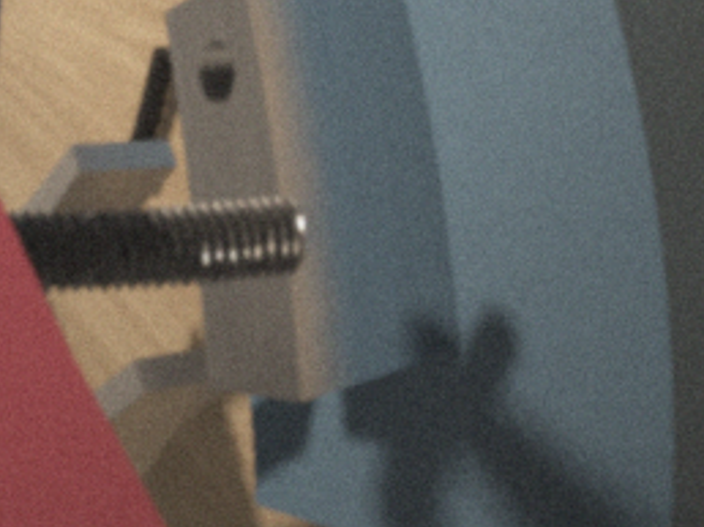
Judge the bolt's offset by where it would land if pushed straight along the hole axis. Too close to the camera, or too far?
Too close.
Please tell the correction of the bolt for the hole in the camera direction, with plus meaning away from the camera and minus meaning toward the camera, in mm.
+30 mm
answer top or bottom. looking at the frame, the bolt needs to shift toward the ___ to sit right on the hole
top
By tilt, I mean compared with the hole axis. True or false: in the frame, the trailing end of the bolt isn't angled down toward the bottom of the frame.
True
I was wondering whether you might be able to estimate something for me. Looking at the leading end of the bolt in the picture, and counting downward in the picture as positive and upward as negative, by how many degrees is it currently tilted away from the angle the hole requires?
+2.6°
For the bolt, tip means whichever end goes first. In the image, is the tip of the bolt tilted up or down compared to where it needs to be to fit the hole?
down
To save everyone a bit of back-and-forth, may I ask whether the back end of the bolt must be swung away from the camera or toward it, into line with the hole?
Toward
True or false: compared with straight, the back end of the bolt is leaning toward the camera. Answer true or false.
false
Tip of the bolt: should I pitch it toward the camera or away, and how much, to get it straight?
Away, 14.3°
